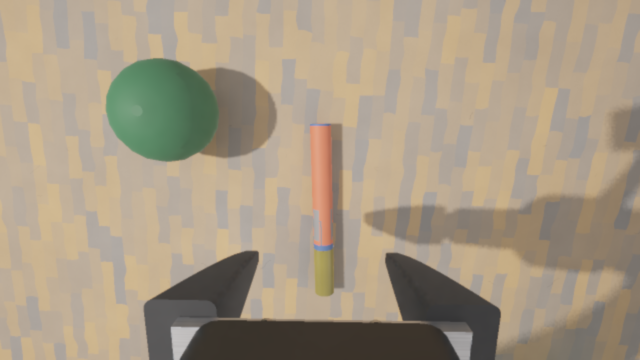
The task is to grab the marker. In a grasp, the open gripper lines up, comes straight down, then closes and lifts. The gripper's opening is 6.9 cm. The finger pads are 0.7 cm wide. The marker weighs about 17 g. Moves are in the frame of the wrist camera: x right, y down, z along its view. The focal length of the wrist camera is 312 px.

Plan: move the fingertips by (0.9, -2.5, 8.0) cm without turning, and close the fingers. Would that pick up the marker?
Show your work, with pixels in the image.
Open fingertips: (289, 201) and (375, 202)
Their height above the table: 0.7 cm
Way in: clear.
The fingers overlap it by 0.9 cm from their tips.
Width at the pads: 1.5 cm
Once gripped, the pads press on it head-on.
Weight: about 17 g
Center of mass: (322, 212), 0.9 cm horizontally from the middle of where it's gripped
The pads can hold that.
Answer: Yes

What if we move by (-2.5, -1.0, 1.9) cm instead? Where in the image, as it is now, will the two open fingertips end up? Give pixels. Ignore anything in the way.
(223, 231) and (336, 233)

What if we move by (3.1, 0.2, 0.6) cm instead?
(314, 256) and (437, 258)

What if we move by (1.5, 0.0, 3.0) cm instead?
(291, 244) and (399, 246)
